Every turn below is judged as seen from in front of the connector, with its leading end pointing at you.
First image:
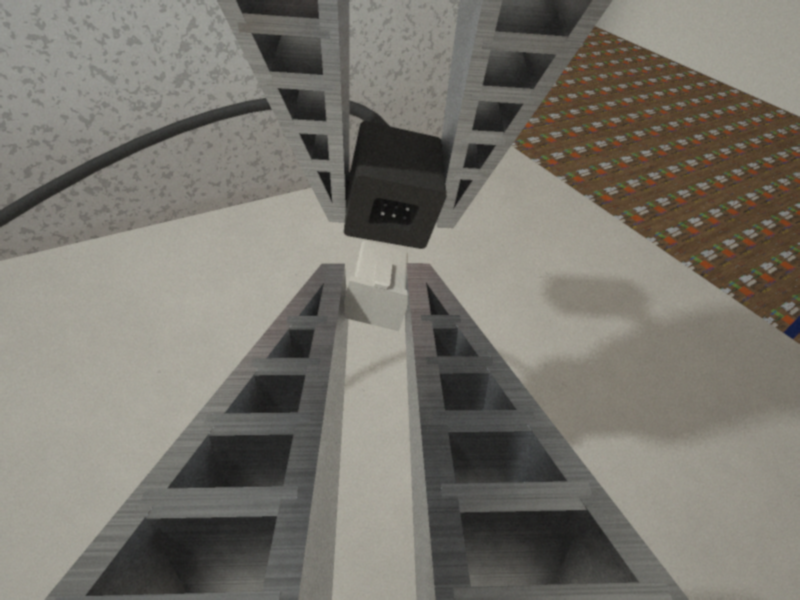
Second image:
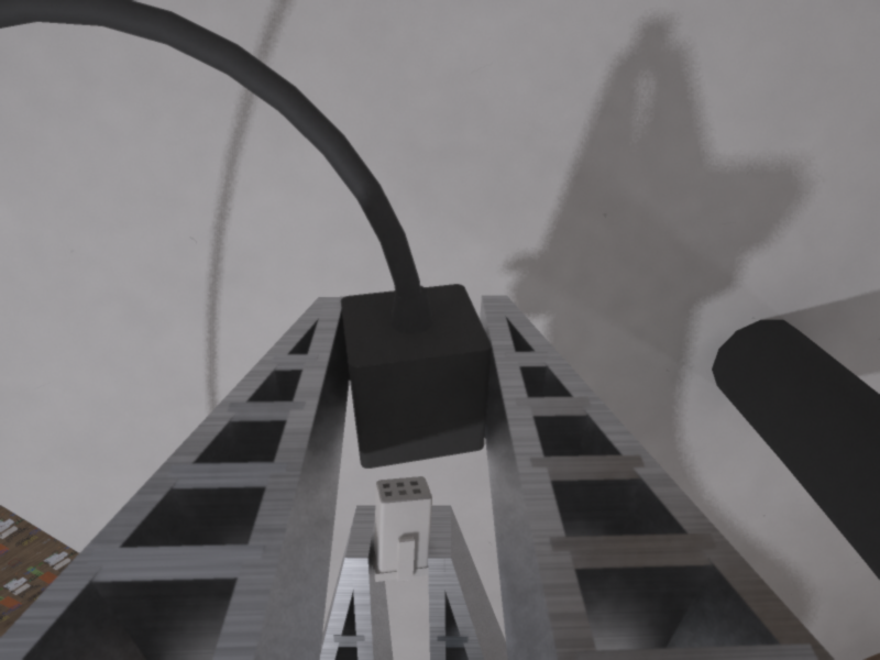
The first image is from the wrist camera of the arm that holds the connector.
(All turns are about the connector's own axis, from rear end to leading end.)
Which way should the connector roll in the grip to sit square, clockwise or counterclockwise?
Clockwise
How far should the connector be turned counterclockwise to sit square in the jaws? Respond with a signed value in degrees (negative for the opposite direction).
-15
